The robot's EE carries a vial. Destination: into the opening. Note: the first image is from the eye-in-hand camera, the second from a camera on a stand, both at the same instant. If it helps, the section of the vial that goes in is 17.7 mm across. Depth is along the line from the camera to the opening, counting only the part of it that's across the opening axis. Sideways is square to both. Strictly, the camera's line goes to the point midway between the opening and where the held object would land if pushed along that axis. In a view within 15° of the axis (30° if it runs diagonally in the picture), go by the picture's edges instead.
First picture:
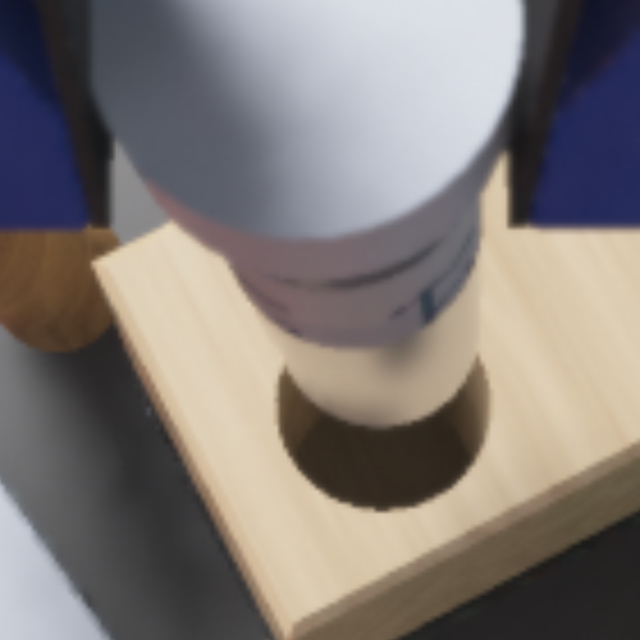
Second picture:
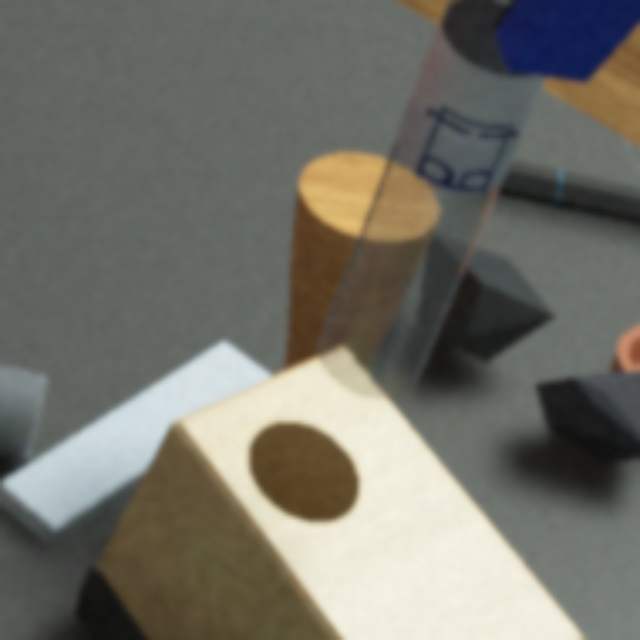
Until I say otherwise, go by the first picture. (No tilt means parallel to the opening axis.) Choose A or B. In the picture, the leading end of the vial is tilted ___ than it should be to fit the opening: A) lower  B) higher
B
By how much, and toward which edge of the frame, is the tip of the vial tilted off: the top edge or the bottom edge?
5° toward the top edge
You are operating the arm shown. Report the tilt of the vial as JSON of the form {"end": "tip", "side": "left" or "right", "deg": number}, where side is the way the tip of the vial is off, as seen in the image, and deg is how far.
{"end": "tip", "side": "right", "deg": 2}
